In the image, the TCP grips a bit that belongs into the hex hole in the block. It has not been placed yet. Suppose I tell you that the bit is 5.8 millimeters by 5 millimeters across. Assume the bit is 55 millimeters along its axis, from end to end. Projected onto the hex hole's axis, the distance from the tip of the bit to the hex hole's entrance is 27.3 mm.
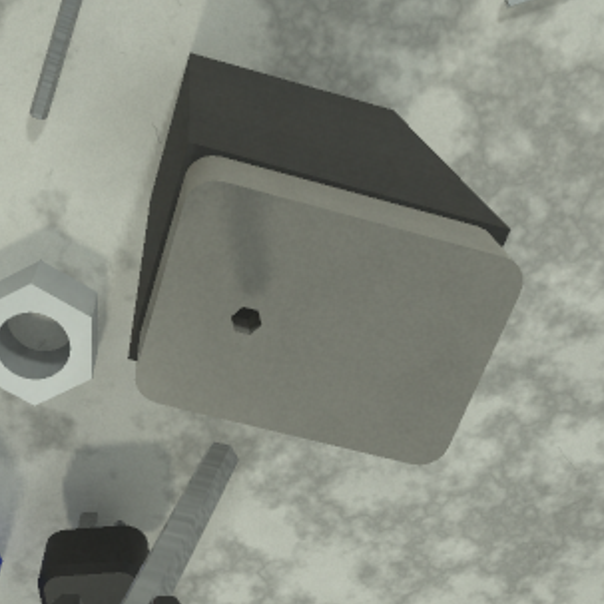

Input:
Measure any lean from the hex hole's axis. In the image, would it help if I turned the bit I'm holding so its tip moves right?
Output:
No
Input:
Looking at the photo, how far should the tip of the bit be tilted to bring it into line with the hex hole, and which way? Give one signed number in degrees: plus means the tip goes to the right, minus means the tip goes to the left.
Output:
-19°
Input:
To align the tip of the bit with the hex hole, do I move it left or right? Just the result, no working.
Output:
right
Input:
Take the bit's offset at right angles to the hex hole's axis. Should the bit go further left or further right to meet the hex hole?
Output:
right
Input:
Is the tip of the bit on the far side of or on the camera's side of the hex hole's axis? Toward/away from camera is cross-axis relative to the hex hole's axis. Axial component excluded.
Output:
far side
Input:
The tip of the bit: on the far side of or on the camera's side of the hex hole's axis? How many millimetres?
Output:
far side, 10.6 mm
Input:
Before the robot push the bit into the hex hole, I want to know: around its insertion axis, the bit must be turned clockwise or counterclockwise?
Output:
Clockwise
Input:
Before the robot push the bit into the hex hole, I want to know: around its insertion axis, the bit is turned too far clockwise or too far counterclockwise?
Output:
Too far counterclockwise
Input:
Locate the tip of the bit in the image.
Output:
[222, 455]
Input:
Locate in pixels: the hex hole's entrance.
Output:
[246, 320]
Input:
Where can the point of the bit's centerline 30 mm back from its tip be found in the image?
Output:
[155, 582]
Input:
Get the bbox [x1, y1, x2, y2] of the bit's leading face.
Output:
[206, 441, 238, 468]
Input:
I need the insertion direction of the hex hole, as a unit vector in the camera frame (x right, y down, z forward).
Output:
[0.00, -0.40, 0.92]
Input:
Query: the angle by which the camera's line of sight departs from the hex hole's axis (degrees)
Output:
26 deg
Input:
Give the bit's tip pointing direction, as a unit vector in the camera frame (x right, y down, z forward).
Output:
[0.33, -0.41, 0.85]
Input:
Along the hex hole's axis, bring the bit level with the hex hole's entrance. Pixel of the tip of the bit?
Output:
[218, 373]
